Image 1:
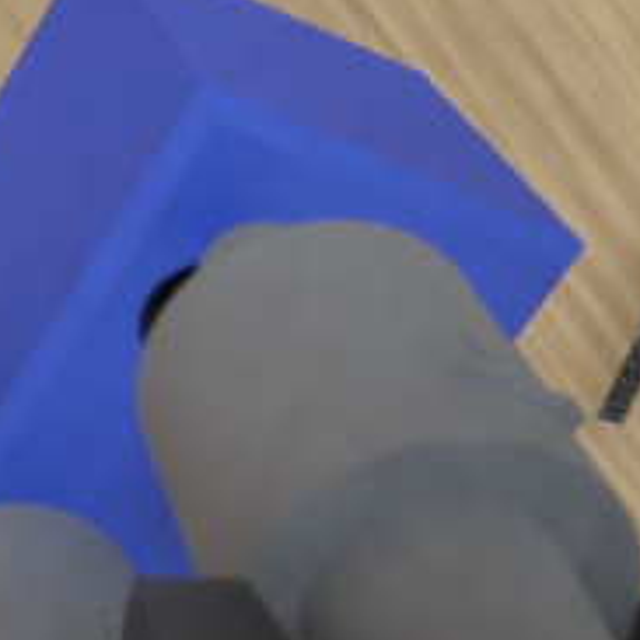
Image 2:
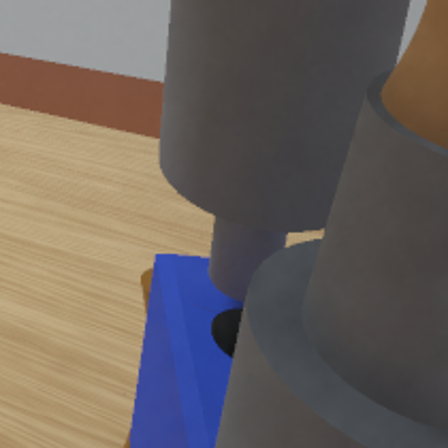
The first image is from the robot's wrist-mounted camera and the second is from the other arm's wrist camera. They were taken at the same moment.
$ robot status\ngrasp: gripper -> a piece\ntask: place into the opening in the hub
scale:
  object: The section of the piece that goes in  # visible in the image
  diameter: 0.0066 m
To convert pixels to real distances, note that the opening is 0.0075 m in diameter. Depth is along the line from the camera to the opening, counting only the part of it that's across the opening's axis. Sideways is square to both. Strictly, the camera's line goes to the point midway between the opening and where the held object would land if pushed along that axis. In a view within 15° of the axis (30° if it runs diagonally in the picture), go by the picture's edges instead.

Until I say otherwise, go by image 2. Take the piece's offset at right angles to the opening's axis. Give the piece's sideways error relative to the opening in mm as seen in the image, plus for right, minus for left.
-1.8 mm
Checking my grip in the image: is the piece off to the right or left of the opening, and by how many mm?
Left, 1.8 mm
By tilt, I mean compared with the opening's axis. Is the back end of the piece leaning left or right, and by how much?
Left, 2°
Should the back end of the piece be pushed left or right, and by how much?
Right, 2°
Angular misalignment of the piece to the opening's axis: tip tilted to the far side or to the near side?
Far side
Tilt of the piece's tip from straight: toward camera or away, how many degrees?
Away, 2°
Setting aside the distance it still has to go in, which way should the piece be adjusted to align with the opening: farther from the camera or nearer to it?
Nearer
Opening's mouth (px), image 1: (201, 318)
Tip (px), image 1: (253, 271)
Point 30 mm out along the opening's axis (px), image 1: (350, 571)
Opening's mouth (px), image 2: (251, 337)
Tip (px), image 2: (242, 279)
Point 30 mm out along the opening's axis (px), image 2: (310, 63)
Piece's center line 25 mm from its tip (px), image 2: (274, 60)
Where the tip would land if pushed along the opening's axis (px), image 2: (237, 301)
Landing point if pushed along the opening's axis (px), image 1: (240, 250)
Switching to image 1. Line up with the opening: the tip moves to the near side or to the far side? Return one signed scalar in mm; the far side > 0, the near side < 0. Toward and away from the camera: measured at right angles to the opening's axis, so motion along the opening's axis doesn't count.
2.7
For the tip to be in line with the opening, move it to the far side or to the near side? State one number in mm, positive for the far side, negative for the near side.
2.7
